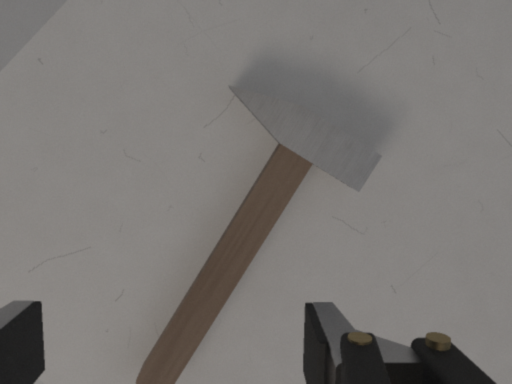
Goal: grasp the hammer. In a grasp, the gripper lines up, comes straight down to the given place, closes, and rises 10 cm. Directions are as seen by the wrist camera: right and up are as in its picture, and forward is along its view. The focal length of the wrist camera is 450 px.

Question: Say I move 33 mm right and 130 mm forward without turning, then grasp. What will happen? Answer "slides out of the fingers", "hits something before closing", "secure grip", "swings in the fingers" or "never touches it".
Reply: hits something before closing

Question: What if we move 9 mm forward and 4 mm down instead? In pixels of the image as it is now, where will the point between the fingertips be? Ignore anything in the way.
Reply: [180, 341]

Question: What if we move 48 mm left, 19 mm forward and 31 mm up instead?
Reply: [22, 209]

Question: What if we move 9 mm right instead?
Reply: [210, 335]

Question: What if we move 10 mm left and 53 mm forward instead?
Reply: [174, 289]

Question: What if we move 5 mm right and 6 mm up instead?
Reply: [194, 312]
